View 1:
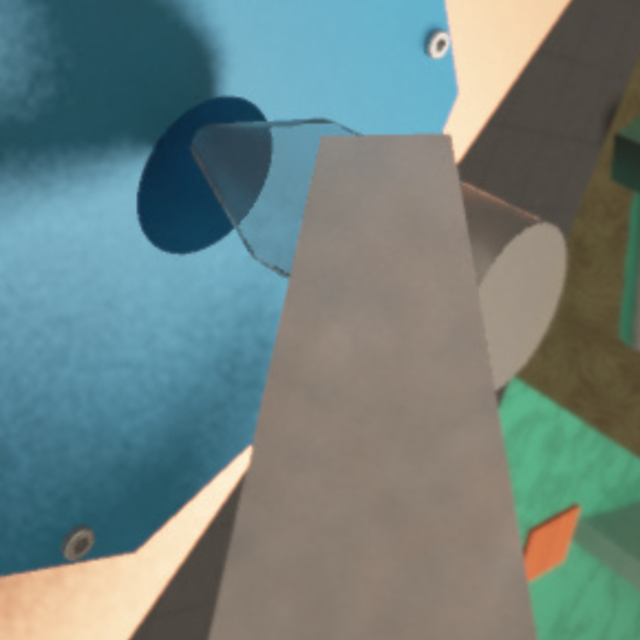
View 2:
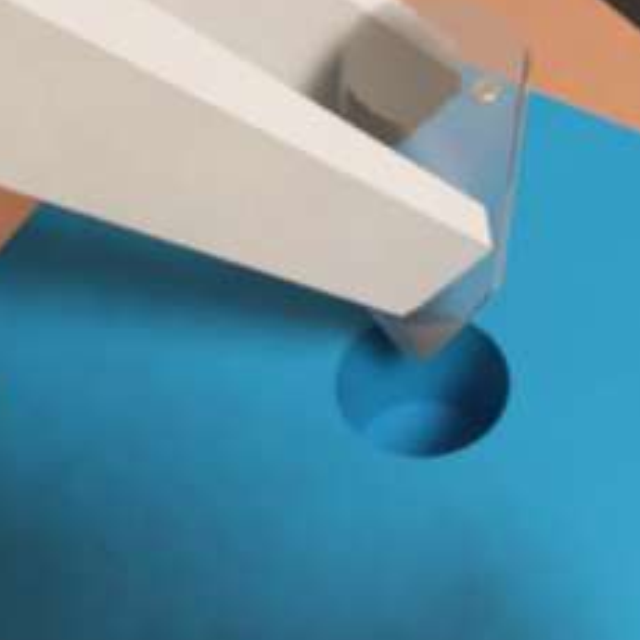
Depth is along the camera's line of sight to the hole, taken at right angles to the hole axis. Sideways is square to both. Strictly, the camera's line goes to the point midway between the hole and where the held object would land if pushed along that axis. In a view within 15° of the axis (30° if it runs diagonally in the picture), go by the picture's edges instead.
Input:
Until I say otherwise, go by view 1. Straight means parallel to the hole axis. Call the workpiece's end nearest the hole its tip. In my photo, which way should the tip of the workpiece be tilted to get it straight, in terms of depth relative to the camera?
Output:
Away from the camera

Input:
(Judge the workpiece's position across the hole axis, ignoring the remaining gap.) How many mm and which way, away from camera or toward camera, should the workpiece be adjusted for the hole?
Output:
4.1 mm away from the camera.

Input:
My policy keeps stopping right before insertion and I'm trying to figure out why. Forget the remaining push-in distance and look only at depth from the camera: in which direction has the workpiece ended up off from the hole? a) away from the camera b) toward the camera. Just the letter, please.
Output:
b

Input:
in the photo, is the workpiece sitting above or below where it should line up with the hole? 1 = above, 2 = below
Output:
1

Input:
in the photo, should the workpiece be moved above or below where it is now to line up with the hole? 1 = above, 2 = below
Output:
2

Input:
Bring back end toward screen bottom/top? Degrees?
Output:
Toward screen bottom, 3°

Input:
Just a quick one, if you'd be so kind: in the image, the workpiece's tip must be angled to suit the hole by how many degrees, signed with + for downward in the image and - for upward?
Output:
-3°

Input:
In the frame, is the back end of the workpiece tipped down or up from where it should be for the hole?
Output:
up
